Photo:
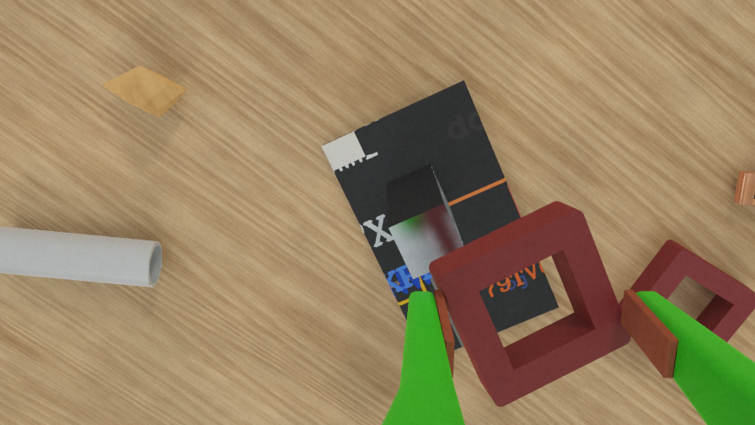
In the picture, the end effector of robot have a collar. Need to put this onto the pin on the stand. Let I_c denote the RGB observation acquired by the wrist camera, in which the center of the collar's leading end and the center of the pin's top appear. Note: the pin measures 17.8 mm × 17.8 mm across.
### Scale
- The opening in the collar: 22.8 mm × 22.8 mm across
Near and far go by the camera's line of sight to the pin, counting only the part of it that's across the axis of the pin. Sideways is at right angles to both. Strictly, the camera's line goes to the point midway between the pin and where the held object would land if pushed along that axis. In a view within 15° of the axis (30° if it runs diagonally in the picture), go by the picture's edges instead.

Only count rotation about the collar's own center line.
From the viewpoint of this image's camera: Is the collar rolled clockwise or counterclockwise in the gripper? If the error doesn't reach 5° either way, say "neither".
Counterclockwise
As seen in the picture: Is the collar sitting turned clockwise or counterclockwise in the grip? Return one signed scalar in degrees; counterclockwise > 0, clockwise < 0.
25
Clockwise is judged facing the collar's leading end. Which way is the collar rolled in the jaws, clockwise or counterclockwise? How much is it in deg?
Clockwise, 25°
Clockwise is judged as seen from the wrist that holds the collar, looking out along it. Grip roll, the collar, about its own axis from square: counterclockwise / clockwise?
Counterclockwise
